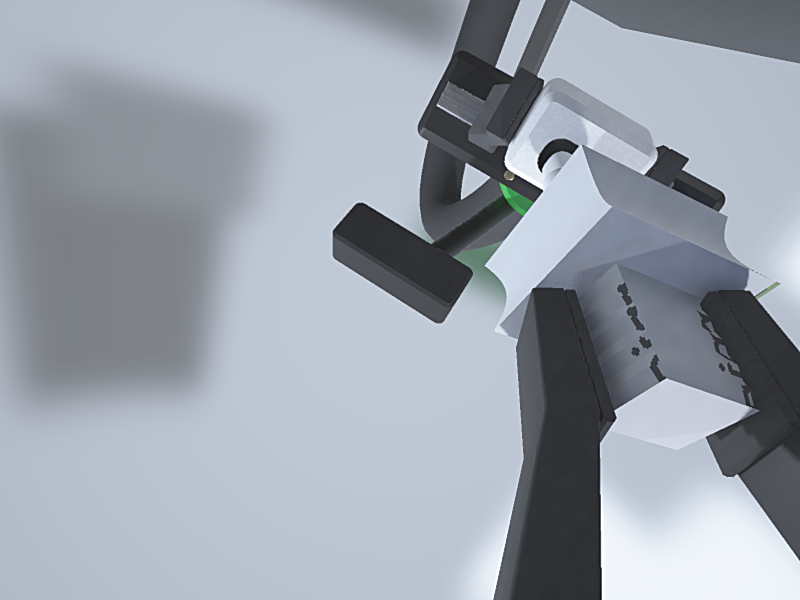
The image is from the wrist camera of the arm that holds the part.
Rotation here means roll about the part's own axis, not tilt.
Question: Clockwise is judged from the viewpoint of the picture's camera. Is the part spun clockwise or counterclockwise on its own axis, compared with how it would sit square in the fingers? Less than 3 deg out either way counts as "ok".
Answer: clockwise

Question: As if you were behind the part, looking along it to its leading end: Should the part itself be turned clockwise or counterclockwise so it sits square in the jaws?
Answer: counterclockwise

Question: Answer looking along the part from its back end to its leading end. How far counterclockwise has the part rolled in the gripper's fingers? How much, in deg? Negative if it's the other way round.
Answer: -25
